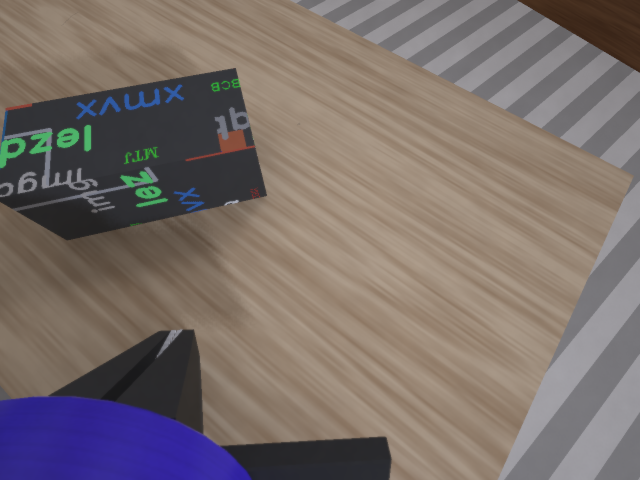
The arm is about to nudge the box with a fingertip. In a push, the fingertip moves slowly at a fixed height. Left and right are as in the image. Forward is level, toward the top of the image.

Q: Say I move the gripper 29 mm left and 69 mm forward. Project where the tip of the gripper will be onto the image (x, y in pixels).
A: (142, 182)

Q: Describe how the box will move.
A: It slides, and turns clockwise by about 20° (seen from above).

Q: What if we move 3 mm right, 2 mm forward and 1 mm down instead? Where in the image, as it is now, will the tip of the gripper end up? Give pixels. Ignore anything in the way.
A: (190, 335)

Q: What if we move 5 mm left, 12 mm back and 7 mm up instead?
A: (152, 375)

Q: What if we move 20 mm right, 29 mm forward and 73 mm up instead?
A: (168, 153)
